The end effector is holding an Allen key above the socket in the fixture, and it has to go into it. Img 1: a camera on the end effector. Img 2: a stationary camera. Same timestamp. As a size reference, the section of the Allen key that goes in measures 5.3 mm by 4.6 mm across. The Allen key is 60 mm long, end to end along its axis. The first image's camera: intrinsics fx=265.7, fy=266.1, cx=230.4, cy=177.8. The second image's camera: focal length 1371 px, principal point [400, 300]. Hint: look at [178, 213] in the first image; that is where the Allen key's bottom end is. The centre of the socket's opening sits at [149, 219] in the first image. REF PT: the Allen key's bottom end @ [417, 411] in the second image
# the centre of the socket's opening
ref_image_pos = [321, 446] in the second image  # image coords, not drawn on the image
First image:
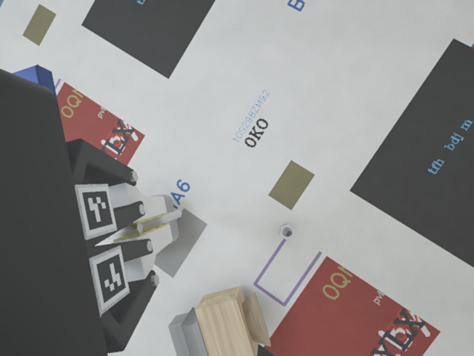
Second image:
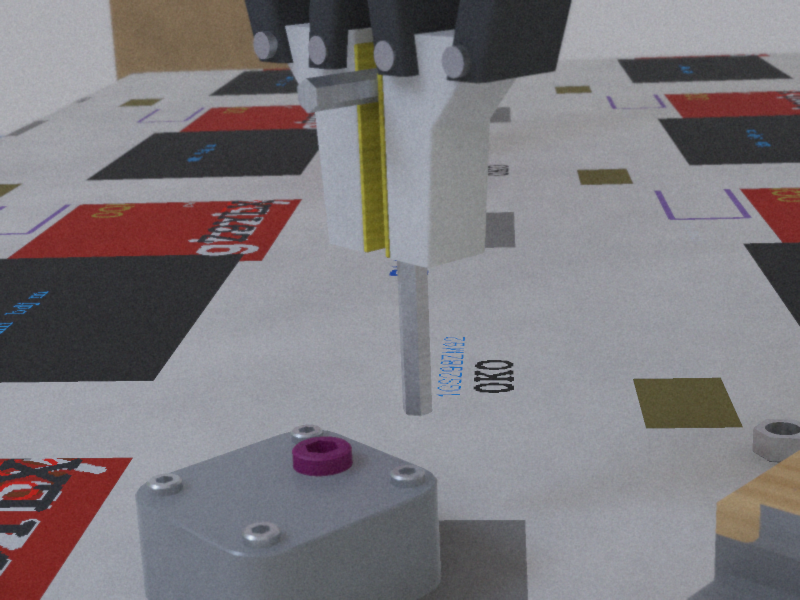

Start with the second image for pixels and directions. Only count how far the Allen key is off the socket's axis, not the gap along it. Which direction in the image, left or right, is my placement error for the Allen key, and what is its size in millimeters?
Right, 16.4 mm
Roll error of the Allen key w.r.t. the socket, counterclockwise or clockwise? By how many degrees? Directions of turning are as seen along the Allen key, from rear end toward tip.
0°
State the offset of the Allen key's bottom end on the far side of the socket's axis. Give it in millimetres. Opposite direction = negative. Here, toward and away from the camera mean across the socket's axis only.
13.3
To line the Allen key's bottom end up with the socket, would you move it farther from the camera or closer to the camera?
closer
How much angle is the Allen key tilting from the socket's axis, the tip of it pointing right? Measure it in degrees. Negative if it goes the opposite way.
0
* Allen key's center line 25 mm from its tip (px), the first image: [163, 219]
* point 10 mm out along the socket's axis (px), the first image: [142, 221]
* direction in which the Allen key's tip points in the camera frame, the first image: [0.16, 0.01, 0.99]
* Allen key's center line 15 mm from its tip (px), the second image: [414, 329]
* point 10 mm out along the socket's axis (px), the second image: [318, 389]
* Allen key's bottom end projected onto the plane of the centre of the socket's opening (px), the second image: [417, 412]
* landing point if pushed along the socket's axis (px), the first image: [178, 213]
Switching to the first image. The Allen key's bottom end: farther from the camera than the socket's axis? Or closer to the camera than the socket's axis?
closer
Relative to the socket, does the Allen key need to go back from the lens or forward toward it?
Back from the lens, 21.0 mm.
